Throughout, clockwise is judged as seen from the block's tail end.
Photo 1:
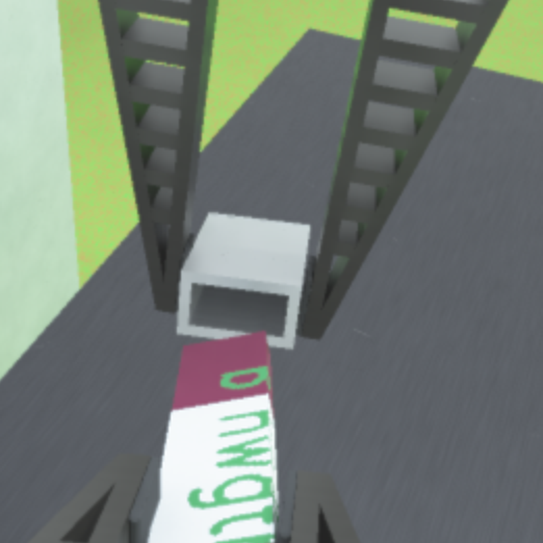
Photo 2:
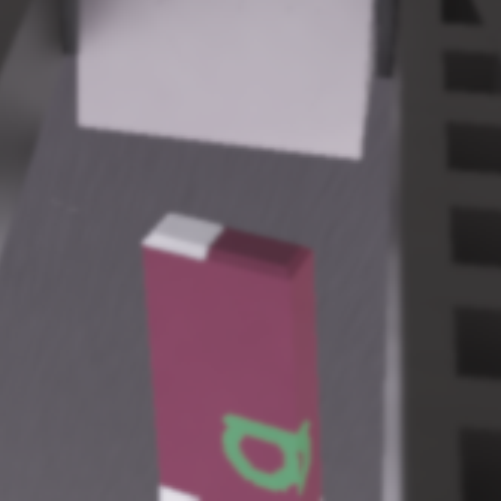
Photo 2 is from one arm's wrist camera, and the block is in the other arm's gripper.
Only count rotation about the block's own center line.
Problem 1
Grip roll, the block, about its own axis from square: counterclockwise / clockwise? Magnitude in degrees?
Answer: 14° counterclockwise
